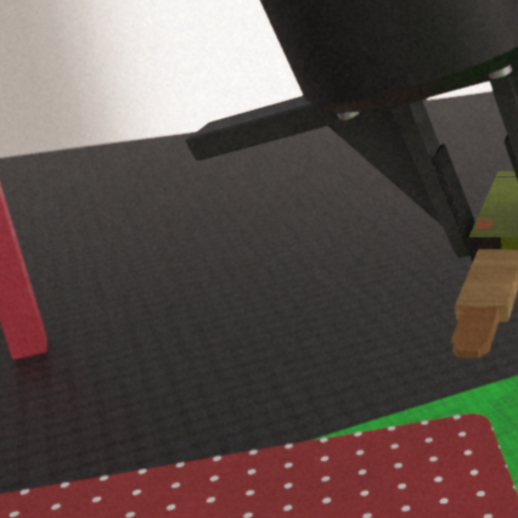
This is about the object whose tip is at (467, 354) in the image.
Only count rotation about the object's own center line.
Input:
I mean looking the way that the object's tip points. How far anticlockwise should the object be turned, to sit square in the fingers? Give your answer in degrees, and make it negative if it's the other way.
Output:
-15

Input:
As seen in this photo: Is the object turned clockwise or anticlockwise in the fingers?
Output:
clockwise
